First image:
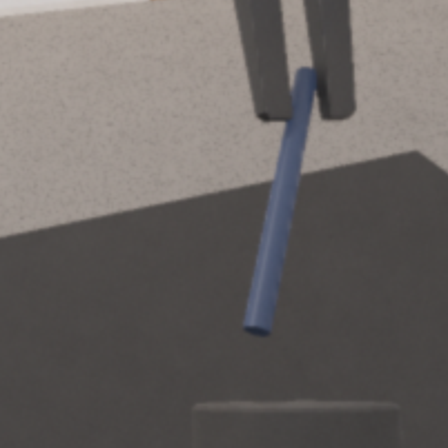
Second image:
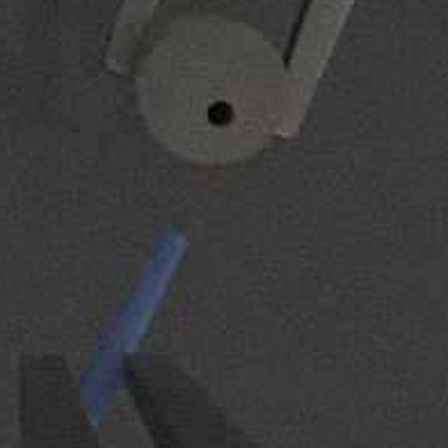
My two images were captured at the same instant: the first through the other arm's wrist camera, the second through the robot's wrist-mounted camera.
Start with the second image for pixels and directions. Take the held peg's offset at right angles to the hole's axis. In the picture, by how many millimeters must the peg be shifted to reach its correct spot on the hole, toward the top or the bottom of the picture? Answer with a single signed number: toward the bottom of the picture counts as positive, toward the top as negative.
-24.0 mm
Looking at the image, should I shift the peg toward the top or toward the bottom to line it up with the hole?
Shift it toward the top of the image.
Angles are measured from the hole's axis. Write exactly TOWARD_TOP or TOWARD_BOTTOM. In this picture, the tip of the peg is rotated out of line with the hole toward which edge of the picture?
TOWARD_TOP
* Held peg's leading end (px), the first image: (256, 331)
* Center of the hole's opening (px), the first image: (268, 403)
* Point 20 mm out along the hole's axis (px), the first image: (263, 277)
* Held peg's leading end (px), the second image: (172, 241)
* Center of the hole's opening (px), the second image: (220, 114)
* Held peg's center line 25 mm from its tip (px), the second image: (141, 300)
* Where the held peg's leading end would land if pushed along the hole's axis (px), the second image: (163, 225)
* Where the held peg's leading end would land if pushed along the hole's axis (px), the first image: (259, 398)
